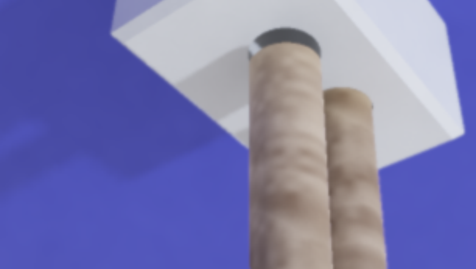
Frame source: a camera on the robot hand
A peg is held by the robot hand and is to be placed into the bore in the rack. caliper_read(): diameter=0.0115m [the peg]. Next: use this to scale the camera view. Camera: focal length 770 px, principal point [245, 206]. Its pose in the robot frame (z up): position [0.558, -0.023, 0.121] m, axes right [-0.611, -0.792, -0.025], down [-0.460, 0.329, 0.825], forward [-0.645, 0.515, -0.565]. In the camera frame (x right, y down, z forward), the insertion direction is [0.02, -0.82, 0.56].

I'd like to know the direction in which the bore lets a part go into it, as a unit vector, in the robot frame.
[0.00, 0.00, -1.00]
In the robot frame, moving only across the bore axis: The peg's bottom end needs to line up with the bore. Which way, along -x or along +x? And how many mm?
0.1 mm -x
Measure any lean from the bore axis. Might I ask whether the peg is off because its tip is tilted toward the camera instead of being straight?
Yes
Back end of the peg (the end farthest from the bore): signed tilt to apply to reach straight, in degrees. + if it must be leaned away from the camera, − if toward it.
-7°
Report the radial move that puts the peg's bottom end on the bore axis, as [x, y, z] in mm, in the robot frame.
[-0.1, 0.1, 0.0]
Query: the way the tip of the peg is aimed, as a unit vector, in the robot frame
[0.11, -0.05, -0.99]
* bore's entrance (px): [284, 55]
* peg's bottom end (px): [284, 66]
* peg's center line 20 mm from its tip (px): [288, 175]
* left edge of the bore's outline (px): [247, 55]
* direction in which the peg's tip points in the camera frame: [0.00, -0.89, 0.46]
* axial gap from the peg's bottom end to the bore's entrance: 2.7 mm
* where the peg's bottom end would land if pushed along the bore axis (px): [284, 54]
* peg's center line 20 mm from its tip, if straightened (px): [285, 166]
